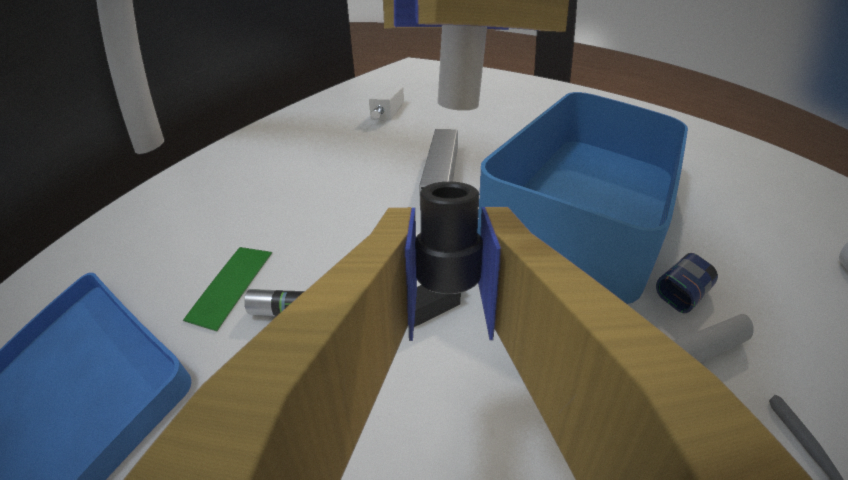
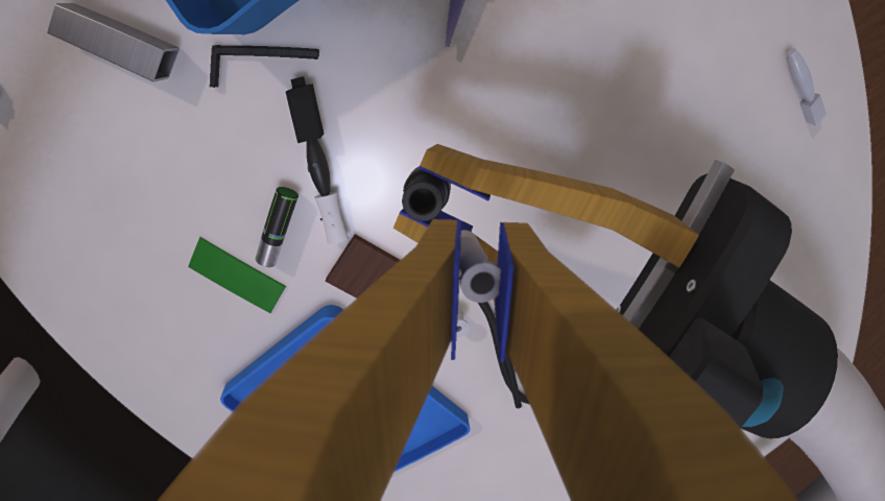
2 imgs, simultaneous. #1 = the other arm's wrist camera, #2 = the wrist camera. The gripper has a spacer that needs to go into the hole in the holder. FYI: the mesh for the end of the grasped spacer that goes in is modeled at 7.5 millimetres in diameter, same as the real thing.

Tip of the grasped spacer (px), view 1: (458, 103)
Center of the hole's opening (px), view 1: (449, 190)
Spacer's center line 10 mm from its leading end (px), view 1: (462, 50)
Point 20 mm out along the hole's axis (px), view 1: (450, 106)
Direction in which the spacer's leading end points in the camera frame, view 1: [-0.05, 0.79, 0.61]
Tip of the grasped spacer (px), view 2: (464, 242)
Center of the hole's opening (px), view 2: (422, 201)
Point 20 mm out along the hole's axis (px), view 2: (415, 220)
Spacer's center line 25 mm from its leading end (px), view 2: (482, 282)
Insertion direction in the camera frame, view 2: [0.06, -0.37, 0.93]
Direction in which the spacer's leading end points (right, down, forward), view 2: [-0.12, -0.38, 0.92]
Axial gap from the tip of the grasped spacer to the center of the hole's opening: 23.0 mm
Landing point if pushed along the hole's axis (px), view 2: (465, 218)
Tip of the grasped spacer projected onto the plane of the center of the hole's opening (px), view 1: (456, 218)

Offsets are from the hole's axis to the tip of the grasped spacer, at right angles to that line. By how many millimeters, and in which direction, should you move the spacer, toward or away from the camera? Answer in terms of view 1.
15.0 mm away from the camera

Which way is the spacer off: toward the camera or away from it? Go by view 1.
Toward the camera, 15.0 mm.

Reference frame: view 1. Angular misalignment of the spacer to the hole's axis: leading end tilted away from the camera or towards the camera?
Away

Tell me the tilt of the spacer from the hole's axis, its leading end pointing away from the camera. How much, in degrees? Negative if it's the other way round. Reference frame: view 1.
10

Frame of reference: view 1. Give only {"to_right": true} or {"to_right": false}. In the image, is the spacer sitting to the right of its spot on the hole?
{"to_right": true}

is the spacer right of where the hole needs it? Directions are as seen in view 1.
yes

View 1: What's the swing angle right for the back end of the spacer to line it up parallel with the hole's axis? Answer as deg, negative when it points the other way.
-4

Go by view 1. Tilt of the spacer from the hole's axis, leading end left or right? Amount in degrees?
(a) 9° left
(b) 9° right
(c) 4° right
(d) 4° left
d
